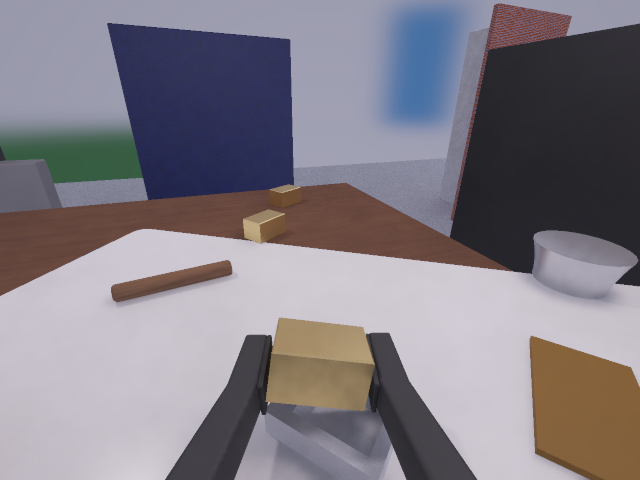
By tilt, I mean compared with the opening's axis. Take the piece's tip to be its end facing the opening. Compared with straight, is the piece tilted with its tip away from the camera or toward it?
It's tilted with its tip toward the camera.

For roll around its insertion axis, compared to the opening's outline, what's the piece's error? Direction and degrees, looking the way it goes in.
Counterclockwise 31°

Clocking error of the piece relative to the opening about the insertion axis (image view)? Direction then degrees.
CCW 31 deg

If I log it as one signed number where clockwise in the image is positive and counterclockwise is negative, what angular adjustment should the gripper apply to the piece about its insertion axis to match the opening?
31°

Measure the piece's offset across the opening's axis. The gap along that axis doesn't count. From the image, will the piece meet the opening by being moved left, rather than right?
No

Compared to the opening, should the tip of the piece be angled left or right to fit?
Right.

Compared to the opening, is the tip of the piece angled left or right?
Left.
